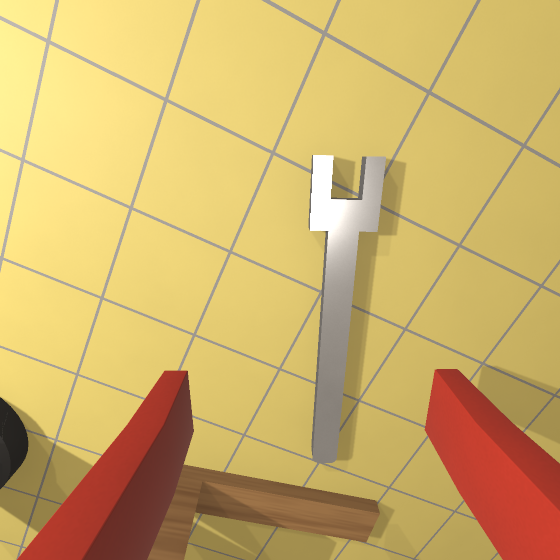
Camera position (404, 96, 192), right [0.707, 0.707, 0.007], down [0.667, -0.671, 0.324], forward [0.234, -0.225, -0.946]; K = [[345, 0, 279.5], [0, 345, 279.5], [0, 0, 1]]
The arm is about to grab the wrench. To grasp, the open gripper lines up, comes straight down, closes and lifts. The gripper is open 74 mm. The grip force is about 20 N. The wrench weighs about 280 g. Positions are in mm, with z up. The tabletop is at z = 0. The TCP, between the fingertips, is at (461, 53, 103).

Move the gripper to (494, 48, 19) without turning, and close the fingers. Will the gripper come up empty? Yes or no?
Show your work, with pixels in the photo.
Open fingertips: (264, 342) and (395, 342)
Their height above the table: 19 mm
Way in: clear.
Between the pads: nothing. They close 9 mm short of it.
Answer: Yes

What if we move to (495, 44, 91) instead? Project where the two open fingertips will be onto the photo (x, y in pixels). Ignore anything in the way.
(251, 448) and (450, 447)

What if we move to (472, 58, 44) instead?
(244, 326) and (399, 325)
